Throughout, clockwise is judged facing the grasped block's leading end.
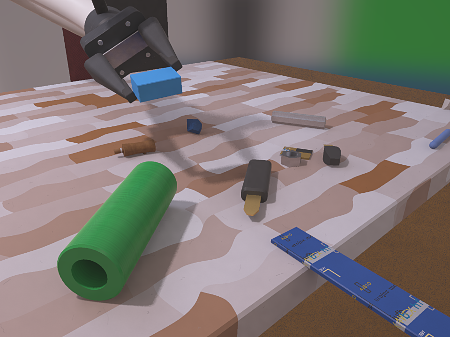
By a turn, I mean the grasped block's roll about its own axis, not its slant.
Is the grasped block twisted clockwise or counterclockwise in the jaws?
Clockwise

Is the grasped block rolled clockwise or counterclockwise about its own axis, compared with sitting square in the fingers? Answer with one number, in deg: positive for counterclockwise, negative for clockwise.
-24
